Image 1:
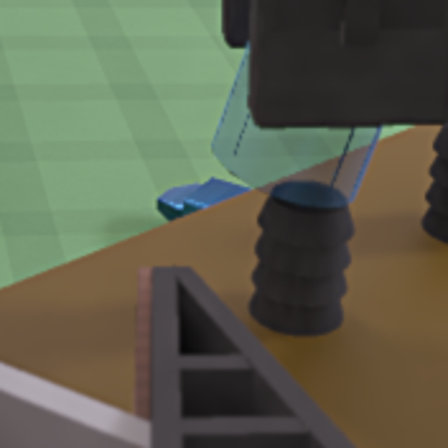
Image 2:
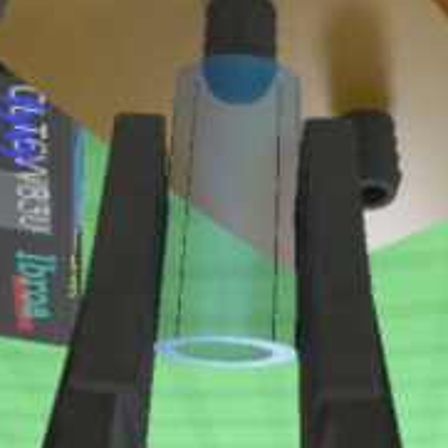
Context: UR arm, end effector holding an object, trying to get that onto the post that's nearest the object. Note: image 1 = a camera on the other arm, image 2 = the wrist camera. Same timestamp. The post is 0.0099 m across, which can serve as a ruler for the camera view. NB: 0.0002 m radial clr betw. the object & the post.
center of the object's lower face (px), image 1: (282, 170)
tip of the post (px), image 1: (309, 196)
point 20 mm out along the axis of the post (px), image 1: (331, 6)
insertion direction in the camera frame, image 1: [-0.08, 0.94, 0.32]
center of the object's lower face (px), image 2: (238, 84)
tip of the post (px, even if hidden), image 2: (238, 85)
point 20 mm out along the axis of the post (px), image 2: (233, 214)
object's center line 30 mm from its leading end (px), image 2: (225, 325)
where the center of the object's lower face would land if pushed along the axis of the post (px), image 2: (239, 68)
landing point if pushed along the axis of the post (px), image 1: (280, 196)
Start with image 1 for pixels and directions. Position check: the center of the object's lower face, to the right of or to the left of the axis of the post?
left
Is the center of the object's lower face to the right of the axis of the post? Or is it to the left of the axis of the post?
left
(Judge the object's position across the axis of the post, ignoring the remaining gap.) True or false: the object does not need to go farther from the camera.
False
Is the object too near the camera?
Yes
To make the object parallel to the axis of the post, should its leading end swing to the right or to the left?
right
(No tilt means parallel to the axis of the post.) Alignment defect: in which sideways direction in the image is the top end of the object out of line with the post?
Right
